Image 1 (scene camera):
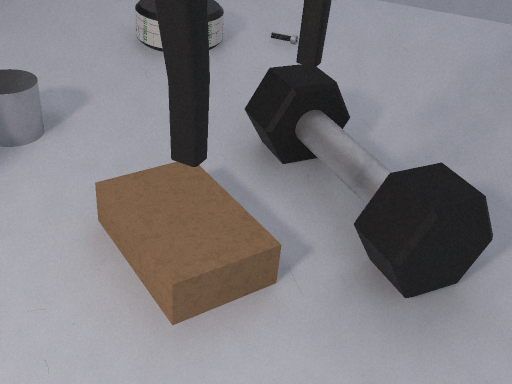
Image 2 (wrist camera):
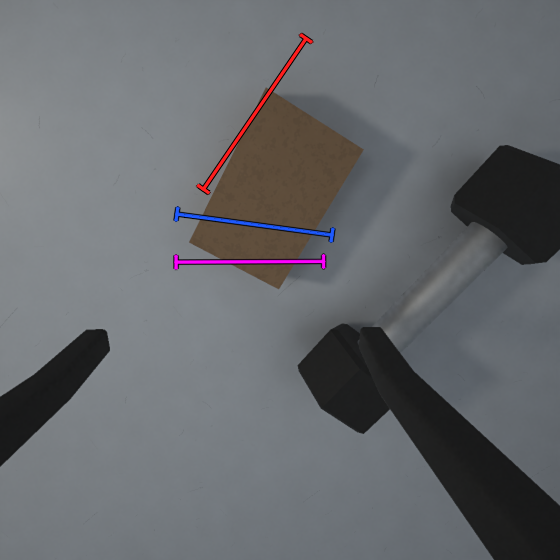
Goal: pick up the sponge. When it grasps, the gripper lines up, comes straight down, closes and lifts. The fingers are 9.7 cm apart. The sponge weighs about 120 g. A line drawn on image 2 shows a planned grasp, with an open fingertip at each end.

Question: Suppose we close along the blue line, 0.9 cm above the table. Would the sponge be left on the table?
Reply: No.
